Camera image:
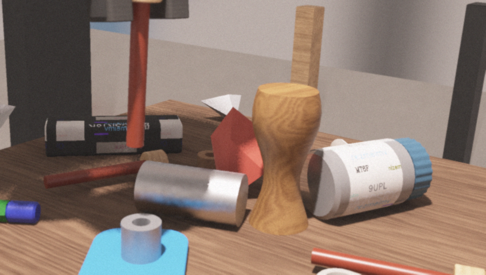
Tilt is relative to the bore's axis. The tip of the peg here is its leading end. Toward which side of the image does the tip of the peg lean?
Left
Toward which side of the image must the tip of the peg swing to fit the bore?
Right
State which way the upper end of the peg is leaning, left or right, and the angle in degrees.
Right, 2.1 degrees
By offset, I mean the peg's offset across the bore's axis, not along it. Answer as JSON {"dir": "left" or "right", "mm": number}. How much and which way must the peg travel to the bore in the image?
{"dir": "right", "mm": 3}
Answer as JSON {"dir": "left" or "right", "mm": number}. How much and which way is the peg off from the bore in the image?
{"dir": "left", "mm": 3}
